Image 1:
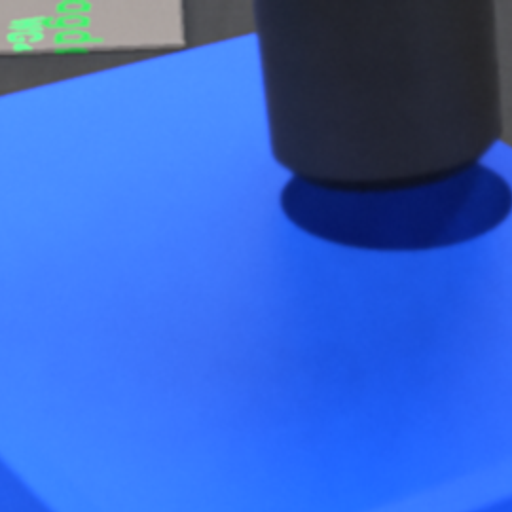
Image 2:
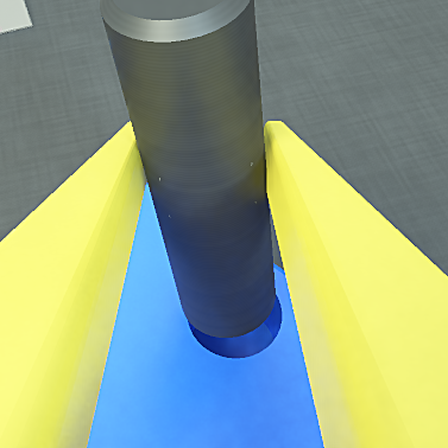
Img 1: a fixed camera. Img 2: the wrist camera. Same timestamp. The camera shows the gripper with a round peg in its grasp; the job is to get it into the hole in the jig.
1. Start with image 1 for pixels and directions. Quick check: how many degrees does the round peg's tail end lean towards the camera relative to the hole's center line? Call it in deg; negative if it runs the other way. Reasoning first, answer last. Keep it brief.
Lower end at [388, 158]
10 mm back along its center line: [378, 54]
If it were straight, that would be at [388, 57]
The difference has a component of 3.7 px away from the camera
At about 4.22 px/mm, that's 3.7 / 4.22 = 0.9 mm
Its tail end leans asin(0.9 / 10) = 5° that way, so its lower end points towards the camera
So: -5
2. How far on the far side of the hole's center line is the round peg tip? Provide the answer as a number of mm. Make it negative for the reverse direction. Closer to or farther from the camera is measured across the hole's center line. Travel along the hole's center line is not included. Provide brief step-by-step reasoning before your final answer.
Image 1: lower end at [388, 158], hole at [396, 197]
Image 2: lower end at [228, 298], hole at [234, 312]
Let g be the gap along the axis, d the offset away from image 1's camera, and s the offset to the right in image 1
s ≈ -0.8 mm
In image 1 it looks 3.7 mm out along the axis: 0.9 g + 0.43 d = 3.7
In image 2 it looks 3.0 mm out along the axis: 0.44 g + 0.84 d + 0.32 s = 3.0
Solving: g = 3.0 mm, d = 2.3 mm
So: 2.3
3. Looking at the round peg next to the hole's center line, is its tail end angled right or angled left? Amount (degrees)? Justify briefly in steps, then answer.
Lower end at [388, 158]
10 mm back along its center line: [378, 54]
If it were straight, that would be at [388, 57]
The difference has a component of 10.2 px left
At about 10.88 px/mm, that's 10.2 / 10.88 = 0.9 mm
Its tail end leans asin(0.9 / 10) = 5° that way, so its lower end points right
So: 5° left
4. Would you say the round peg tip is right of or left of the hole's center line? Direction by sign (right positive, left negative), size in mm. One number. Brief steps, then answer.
Lower end at [388, 158], hole at [396, 197]
Gap along the axis ≈ 2.9 mm
Pushed straight in, it lands at [388, 186]
Its miss has a component of 8.8 px left
Scale that way ≈ 10.56 px/mm
Offset = 8.8 / 10.56 = 0.8 mm
So: -0.8
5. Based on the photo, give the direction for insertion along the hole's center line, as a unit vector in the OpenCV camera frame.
[0.01, 0.81, 0.58]
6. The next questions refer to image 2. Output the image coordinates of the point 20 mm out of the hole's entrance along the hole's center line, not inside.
[237, 270]
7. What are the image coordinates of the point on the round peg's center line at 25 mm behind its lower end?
[217, 235]
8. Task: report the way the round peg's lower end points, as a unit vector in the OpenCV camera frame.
[0.11, 0.68, 0.73]
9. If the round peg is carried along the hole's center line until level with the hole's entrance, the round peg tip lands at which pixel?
[228, 304]
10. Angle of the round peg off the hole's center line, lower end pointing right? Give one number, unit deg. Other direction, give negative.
7
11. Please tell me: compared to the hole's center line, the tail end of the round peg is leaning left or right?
Left
